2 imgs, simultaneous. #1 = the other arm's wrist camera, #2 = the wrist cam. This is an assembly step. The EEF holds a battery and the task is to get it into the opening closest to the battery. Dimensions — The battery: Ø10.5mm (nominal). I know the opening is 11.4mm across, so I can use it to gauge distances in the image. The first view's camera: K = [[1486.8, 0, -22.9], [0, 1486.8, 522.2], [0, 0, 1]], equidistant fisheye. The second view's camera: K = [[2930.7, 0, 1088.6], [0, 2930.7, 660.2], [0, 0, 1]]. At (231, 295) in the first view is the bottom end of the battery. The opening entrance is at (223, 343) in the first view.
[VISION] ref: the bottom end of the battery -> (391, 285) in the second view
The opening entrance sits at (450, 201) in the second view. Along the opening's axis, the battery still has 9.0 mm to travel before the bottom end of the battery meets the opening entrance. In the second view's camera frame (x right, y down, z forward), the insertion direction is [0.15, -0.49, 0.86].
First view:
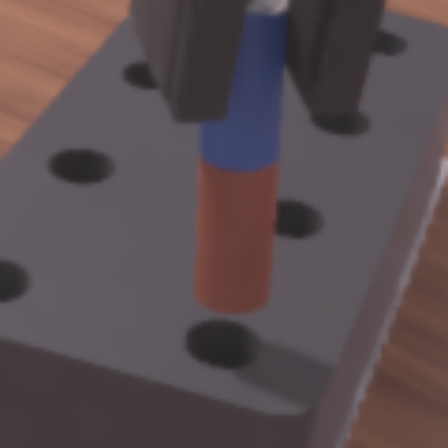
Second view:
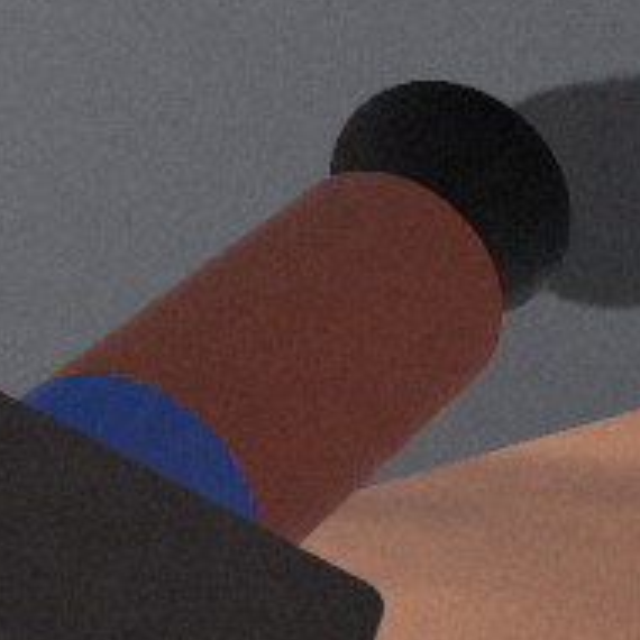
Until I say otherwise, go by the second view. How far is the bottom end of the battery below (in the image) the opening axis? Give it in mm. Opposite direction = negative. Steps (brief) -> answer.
Tip at (391, 285), opening at (450, 201)
Gap along the axis ≈ 9.0 mm
Pushed straight in, it lands at (462, 209)
Its miss has a component of 7.7 px toward the bottom of the picture
Scale that way ≈ 20.96 px/mm
Offset = 7.7 / 20.96 = 0.4 mm
Answer: 0.4
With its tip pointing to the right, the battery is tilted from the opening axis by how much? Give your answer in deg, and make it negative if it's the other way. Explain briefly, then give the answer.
Tip at (391, 285)
10 mm back along its center line: (282, 375)
If it were straight, that would be at (302, 380)
The difference has a component of 19.5 px to the left
At about 23.93 px/mm, that's 19.5 / 23.93 = 0.8 mm
Its tail end leans asin(0.8 / 10) = 5° that way, so its tip points to the right
Answer: 5
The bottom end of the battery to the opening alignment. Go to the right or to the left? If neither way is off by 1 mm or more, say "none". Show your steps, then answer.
Tip at (391, 285), opening at (450, 201)
Gap along the axis ≈ 9.0 mm
Pushed straight in, it lands at (462, 209)
Its miss has a component of 11.7 px to the right
Scale that way ≈ 21.17 px/mm
Offset = 11.7 / 21.17 = 0.6 mm
Answer: none
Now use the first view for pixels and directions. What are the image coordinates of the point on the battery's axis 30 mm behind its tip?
(241, 98)
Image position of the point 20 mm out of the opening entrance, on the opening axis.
(238, 227)
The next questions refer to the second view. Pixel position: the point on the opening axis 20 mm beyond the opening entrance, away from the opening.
(278, 381)
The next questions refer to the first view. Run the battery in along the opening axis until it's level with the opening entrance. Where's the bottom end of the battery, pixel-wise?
(225, 346)
